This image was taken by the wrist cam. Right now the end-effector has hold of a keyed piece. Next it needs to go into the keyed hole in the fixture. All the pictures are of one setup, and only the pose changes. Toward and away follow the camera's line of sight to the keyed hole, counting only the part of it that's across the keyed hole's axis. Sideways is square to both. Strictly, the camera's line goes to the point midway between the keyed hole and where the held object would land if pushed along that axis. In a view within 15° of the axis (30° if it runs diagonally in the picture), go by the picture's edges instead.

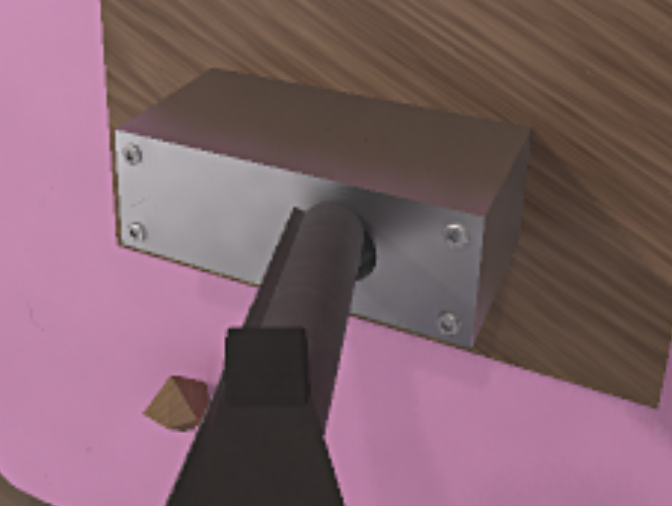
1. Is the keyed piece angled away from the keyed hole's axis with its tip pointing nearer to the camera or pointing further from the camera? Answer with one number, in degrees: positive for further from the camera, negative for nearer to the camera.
15

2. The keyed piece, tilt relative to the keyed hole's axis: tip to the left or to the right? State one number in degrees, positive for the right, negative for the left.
-9

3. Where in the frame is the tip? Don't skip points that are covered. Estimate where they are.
(330, 233)

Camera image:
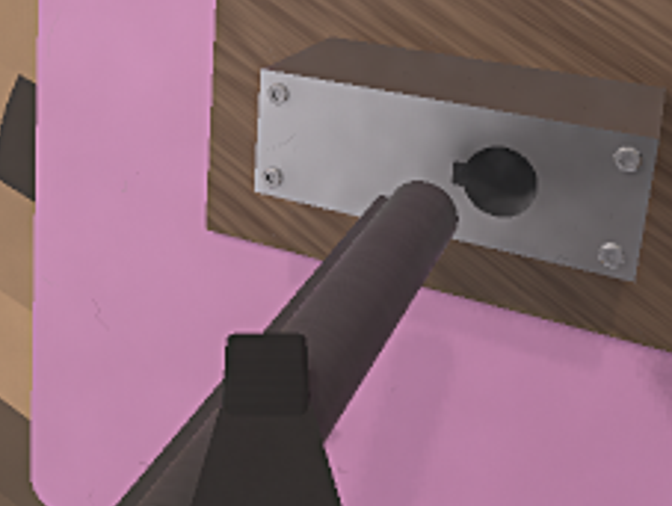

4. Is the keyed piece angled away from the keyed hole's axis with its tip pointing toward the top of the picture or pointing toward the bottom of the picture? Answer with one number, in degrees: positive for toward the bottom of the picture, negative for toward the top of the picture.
-5

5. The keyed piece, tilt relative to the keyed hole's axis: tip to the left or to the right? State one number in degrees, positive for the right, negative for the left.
2

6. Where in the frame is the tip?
(423, 212)
